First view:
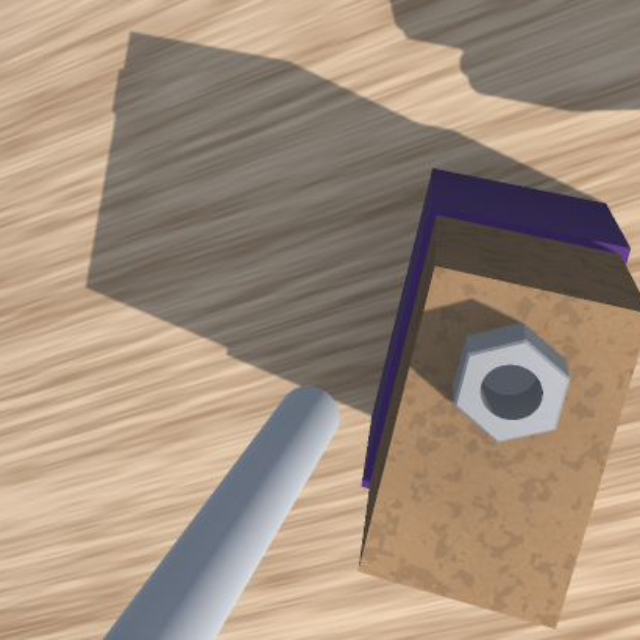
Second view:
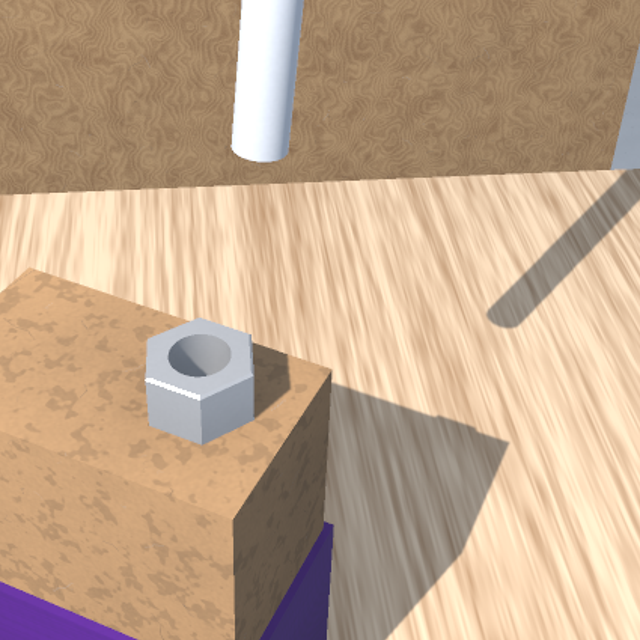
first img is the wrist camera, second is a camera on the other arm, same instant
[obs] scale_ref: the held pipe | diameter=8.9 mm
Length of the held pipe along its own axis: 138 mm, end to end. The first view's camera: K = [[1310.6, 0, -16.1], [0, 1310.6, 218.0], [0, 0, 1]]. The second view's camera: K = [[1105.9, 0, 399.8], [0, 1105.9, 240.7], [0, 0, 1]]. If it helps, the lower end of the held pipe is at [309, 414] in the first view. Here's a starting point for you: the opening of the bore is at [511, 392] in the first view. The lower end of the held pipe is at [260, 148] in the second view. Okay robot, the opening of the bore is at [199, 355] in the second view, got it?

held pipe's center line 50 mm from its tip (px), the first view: [225, 541]
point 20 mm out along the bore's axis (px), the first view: [517, 439]
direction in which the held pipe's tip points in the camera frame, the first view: [0.42, -0.16, 0.89]
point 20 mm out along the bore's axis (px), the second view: [195, 246]
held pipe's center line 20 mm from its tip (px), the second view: [270, 28]
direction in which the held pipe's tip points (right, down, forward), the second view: [-0.14, 0.84, 0.52]
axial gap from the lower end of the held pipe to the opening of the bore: 18.2 mm
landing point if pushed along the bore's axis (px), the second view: [259, 240]
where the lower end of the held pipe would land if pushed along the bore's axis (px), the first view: [320, 375]

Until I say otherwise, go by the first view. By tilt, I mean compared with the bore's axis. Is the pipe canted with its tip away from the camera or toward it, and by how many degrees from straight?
Tip away from the camera, 3°

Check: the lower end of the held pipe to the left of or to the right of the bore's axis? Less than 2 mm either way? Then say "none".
left

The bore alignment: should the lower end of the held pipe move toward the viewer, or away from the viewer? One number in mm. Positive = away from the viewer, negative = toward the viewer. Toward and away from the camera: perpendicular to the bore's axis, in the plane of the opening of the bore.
-0.4

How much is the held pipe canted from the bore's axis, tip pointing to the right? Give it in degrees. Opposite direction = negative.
+6

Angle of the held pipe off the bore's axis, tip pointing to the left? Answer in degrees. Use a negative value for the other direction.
-6

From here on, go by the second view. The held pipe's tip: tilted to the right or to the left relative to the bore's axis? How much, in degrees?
left, 4°

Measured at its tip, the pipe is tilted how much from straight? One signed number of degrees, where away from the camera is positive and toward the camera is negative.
-5°

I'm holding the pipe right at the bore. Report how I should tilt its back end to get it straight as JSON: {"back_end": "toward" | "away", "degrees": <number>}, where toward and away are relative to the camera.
{"back_end": "toward", "degrees": 5}
